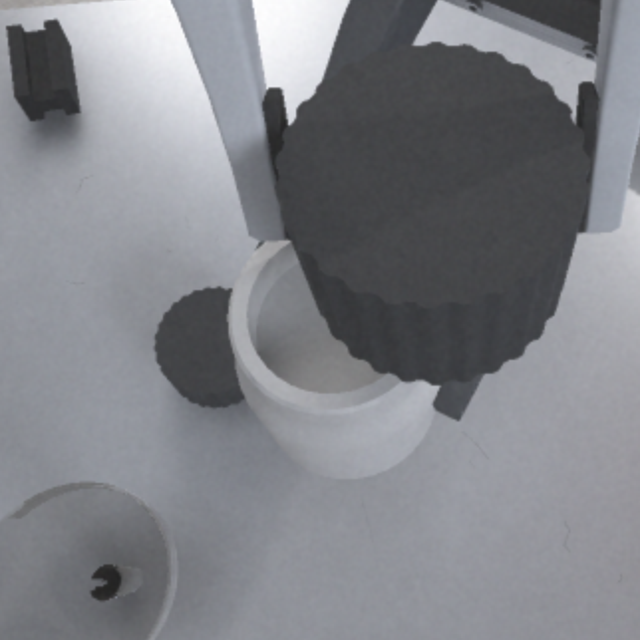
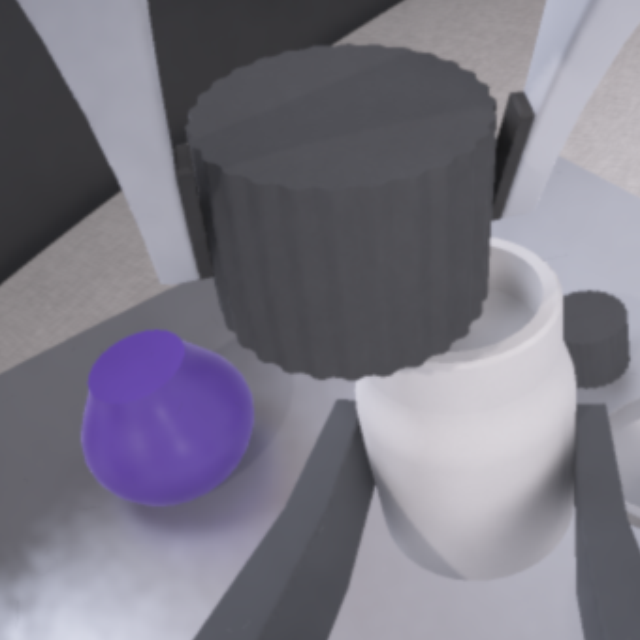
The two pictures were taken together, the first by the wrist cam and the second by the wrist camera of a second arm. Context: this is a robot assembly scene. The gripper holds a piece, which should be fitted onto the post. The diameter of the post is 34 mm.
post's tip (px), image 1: (335, 307)
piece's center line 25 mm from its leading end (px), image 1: (433, 175)
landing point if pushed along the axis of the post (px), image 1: (435, 284)

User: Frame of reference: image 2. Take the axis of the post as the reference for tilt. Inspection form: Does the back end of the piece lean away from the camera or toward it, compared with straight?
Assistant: The back end leans 3° toward the camera.

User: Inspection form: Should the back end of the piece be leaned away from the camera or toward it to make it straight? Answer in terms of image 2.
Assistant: The back end should be leaned 3° away from the camera.

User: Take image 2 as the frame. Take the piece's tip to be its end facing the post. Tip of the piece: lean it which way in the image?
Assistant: Right

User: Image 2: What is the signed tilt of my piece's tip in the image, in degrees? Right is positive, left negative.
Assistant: -5°

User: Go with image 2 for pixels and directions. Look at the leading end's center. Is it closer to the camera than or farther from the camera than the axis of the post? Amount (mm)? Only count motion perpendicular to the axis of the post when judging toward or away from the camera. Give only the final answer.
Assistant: closer, 7.3 mm
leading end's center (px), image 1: (438, 261)
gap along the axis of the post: 10.1 mm
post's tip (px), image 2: (455, 292)
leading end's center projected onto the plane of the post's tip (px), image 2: (363, 335)
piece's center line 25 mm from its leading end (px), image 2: (342, 128)
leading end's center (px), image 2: (353, 282)

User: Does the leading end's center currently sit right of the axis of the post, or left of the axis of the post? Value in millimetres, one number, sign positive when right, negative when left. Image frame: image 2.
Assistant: -15.2
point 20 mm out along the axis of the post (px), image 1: (324, 259)
